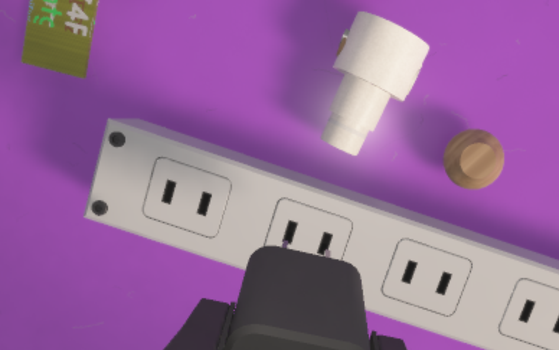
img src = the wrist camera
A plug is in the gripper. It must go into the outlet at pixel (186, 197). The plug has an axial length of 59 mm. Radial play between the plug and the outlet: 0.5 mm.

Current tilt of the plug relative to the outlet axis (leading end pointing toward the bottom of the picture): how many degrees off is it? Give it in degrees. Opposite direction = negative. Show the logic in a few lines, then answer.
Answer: Leading end at (304, 254)
30 mm back along its center line: (301, 304)
If it were straight, that would be at (292, 280)
The difference has a component of 24.7 px toward the bottom of the picture
At about 3.89 px/mm, that's 24.7 / 3.89 = 6.3 mm
Its back end leans asin(6.3 / 30) = 12° that way, so its leading end points toward the top of the picture
Answer: -12

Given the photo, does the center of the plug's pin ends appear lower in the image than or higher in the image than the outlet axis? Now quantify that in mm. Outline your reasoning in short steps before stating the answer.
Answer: Leading end at (304, 254), outlet at (186, 197)
Gap along the axis ≈ 29.7 mm
Pushed straight in, it lands at (312, 235)
Its miss has a component of 37.2 px toward the bottom of the picture
Scale that way ≈ 2.87 px/mm
Offset = 37.2 / 2.87 = 13.0 mm
Answer: lower, 13.0 mm

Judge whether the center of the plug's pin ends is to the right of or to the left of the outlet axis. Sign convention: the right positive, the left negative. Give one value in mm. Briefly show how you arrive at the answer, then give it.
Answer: Leading end at (304, 254), outlet at (186, 197)
Gap along the axis ≈ 29.7 mm
Pushed straight in, it lands at (312, 235)
Its miss has a component of 125.0 px to the right
Scale that way ≈ 2.89 px/mm
Offset = 125.0 / 2.89 = 43.3 mm
Answer: +43.3

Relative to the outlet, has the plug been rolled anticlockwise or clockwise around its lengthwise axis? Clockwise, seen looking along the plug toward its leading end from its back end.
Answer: anticlockwise

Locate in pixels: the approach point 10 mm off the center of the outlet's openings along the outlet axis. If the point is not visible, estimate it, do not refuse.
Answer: (177, 201)

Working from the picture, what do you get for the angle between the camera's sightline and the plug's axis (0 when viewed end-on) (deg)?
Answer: 25°

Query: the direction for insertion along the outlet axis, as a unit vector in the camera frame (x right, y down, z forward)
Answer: [0.03, -0.19, 0.98]

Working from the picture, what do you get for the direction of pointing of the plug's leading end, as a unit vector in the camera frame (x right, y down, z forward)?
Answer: [-0.04, -0.39, 0.92]

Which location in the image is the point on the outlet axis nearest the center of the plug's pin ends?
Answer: (157, 210)

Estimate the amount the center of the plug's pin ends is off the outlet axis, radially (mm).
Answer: 45.1 mm

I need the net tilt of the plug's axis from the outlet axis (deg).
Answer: 13°
